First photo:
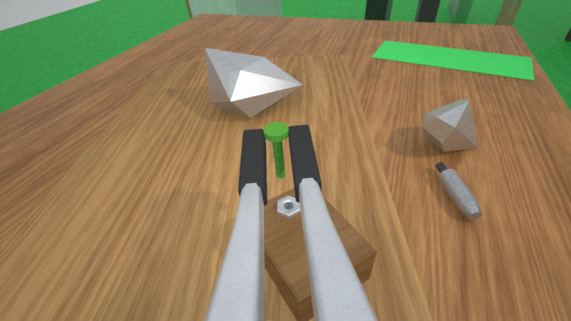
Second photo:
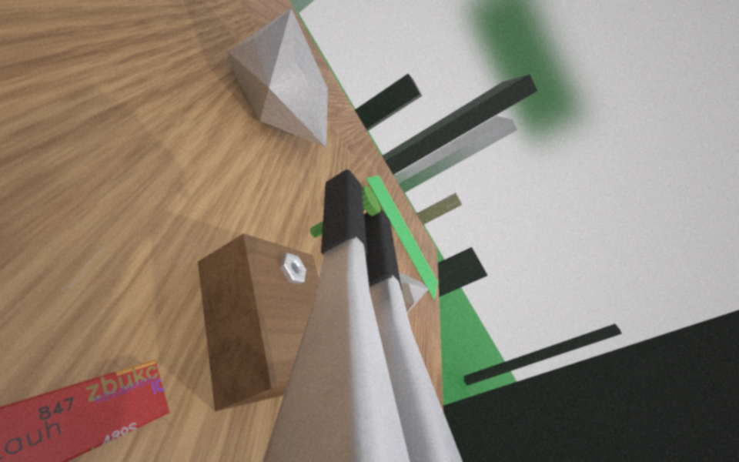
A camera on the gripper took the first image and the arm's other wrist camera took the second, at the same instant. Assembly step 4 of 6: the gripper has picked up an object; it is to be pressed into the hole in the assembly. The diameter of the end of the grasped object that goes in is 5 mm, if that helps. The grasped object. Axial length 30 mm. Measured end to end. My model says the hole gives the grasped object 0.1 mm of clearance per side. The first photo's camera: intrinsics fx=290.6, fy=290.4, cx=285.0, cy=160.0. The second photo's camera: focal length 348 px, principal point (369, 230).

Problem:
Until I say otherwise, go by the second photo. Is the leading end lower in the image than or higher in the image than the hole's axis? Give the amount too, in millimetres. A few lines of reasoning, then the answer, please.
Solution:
Leading end at (313, 233), hole at (296, 267)
Gap along the axis ≈ 10.1 mm
Pushed straight in, it lands at (294, 243)
Its miss has a component of 21.4 px up in the image
Scale that way ≈ 2.39 px/mm
Offset = 21.4 / 2.39 = 9.0 mm
Answer: Higher, 9.0 mm

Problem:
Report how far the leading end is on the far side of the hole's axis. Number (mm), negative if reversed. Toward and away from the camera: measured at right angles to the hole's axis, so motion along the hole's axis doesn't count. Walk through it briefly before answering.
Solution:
The second photo: leading end at (313, 233), hole at (296, 267)
The first photo: leading end at (280, 175), hole at (288, 204)
Let g be the gap along the axis, d the offset away from the second photo's camera, and s the offset downward in the second photo
s ≈ -9.0 mm
In the second photo it looks 12.8 mm out along the axis: 0.85 g + 0.52 d + 0.02 s = 12.8
In the first photo it looks -2.9 mm across the axis (right is positive): 0.55 d + 0.83 s = -2.9
Solving: g = 10.2 mm, d = 8.3 mm
Answer: +8.3
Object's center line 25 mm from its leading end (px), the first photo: (276, 137)
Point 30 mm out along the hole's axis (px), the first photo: (285, 161)
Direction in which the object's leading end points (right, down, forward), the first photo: [0.06, 0.76, 0.65]
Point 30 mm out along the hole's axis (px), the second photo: (356, 234)
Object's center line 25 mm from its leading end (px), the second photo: (362, 204)
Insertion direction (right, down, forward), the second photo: [-0.84, 0.45, 0.32]
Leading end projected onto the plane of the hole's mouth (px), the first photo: (282, 188)
